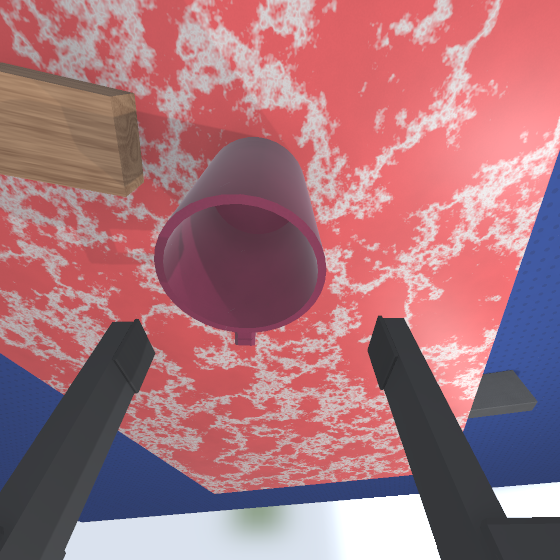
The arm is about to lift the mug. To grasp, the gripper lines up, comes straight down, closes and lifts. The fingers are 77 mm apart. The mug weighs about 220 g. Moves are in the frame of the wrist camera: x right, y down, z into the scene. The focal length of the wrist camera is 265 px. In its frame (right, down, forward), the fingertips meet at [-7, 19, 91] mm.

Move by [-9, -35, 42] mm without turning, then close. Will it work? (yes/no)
yes

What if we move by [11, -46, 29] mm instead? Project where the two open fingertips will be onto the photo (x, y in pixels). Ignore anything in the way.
[203, 222] and [374, 219]

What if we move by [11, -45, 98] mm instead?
[232, 244] and [340, 242]

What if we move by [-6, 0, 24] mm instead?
[162, 324] and [338, 322]

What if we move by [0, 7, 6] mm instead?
[156, 352] and [366, 349]

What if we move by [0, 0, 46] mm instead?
[192, 317] and [341, 315]

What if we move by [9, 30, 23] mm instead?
[196, 394] and [375, 391]
